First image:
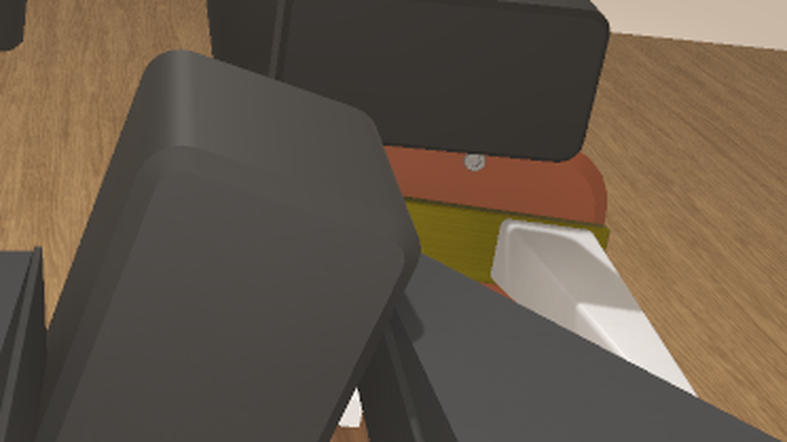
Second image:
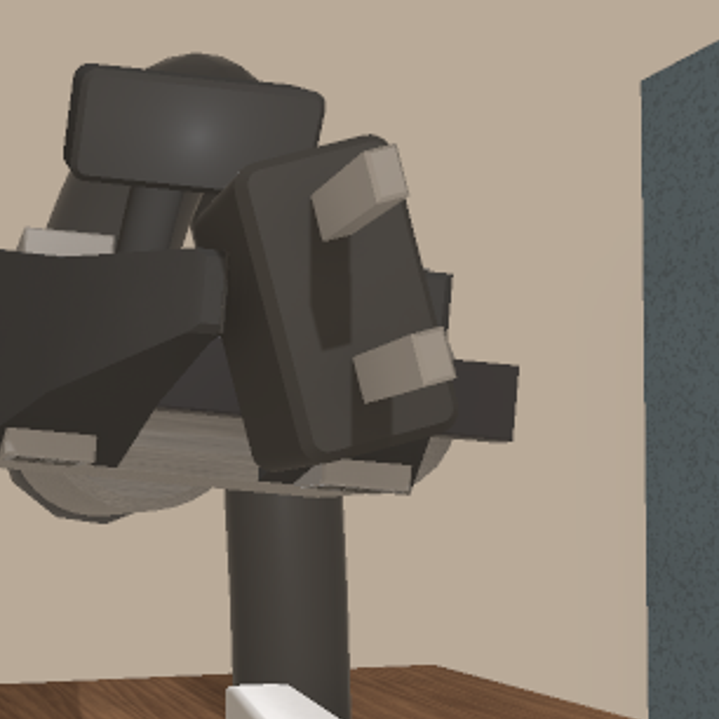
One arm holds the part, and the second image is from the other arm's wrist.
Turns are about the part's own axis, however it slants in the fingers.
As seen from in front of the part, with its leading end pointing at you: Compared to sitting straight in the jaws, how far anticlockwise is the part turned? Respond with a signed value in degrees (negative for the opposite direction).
+20
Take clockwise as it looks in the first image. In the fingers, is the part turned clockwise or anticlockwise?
clockwise
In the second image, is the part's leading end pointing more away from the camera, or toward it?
toward
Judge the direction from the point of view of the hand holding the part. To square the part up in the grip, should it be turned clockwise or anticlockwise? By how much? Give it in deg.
20 degrees anticlockwise
